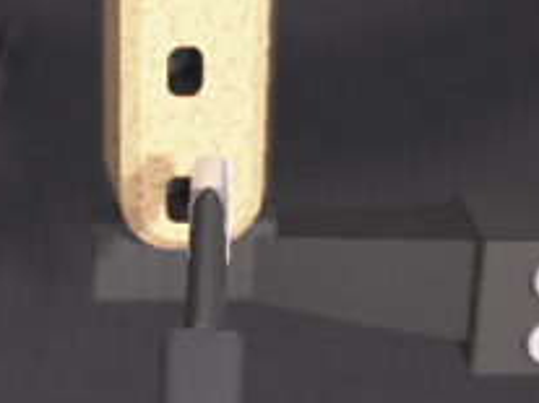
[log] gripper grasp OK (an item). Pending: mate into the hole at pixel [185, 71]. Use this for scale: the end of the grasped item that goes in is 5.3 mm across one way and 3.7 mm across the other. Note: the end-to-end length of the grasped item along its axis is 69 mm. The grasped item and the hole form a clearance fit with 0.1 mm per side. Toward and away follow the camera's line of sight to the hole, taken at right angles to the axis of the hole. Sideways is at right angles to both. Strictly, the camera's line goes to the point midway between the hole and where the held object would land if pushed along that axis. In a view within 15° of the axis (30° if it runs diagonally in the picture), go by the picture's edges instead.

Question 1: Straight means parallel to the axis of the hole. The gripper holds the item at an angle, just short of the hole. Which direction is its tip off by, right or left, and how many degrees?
Right, 15 degrees

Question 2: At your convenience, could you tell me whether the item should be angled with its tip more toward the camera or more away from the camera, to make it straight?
Away

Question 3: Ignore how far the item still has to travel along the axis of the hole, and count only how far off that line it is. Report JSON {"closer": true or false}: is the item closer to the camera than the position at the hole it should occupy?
{"closer": false}
